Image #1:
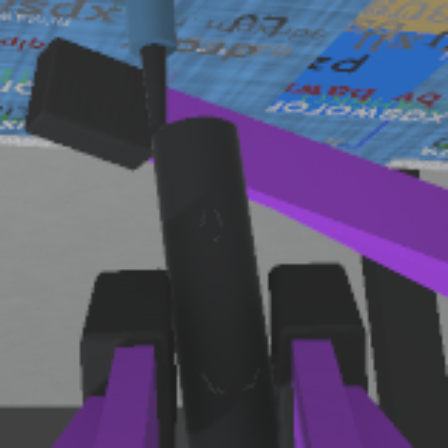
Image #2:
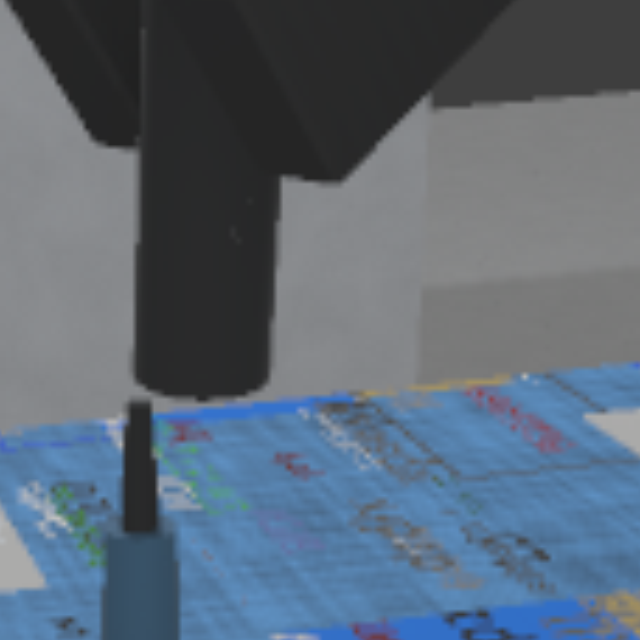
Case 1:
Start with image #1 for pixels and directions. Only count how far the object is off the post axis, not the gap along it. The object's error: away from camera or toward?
Toward the camera.
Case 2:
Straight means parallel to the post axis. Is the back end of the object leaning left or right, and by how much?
Right, 3°
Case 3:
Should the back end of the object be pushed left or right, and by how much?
Left, 3°
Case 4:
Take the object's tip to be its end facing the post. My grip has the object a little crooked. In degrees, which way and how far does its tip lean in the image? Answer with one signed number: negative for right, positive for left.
3°
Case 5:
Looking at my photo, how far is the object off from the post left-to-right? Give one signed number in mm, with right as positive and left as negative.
+4 mm
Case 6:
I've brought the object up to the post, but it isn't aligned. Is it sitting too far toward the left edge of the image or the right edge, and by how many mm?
The right edge, 4 mm
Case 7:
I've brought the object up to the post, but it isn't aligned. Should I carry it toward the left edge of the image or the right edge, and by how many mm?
The left edge, 4 mm
